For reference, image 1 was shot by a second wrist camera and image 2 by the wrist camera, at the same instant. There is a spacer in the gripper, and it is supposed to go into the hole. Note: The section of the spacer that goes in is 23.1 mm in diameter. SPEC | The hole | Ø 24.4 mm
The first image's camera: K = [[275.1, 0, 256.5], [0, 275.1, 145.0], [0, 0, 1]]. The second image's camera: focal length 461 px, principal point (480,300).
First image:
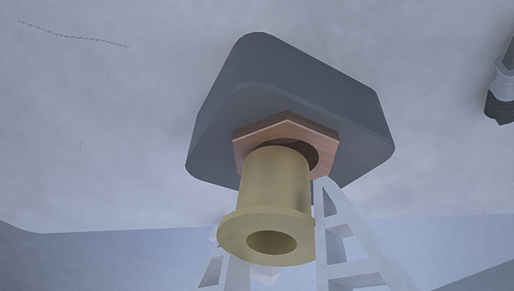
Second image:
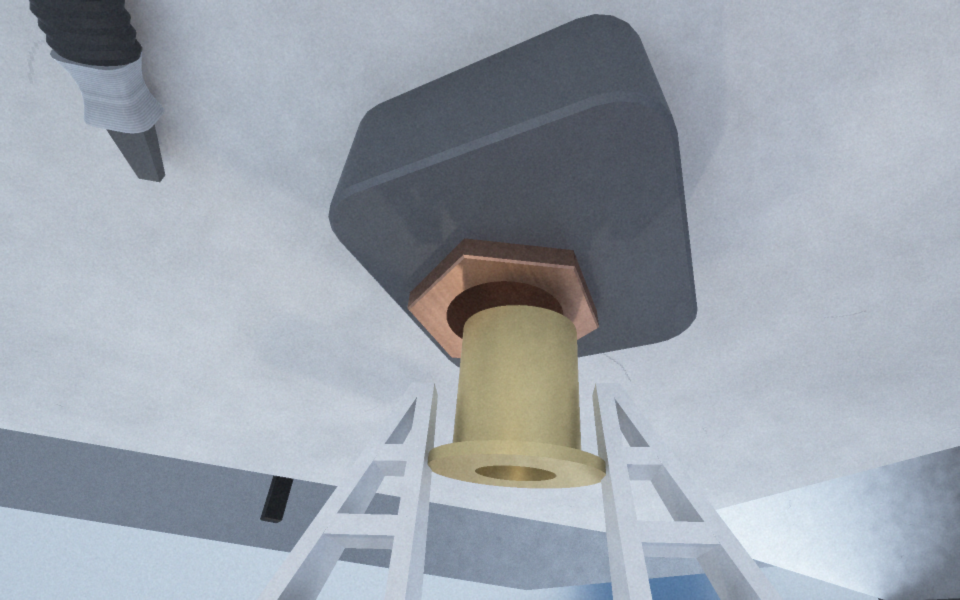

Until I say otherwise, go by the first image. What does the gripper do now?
Tilt the spacer's back end 3° right and 8° away from the camera, pivoting on its leading end. Shift the spacer 0.0029 m right and 0.0013 m toward the camera. Then slide it straight in.
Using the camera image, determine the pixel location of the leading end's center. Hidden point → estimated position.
(275,169)
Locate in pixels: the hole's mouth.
(283,160)
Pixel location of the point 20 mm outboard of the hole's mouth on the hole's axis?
(285,212)
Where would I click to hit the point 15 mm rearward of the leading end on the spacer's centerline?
(273,205)
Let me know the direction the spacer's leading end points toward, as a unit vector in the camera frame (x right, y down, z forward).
[0.10, -0.69, 0.71]
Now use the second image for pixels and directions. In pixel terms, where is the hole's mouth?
(504,319)
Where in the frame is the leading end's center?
(519,333)
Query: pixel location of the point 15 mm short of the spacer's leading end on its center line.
(517,404)
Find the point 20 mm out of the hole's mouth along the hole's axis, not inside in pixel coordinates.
(504,408)
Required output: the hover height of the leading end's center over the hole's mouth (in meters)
0.0030
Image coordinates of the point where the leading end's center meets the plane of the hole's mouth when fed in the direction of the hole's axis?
(519,321)
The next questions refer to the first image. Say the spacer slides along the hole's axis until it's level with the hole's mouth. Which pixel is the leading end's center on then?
(275,162)
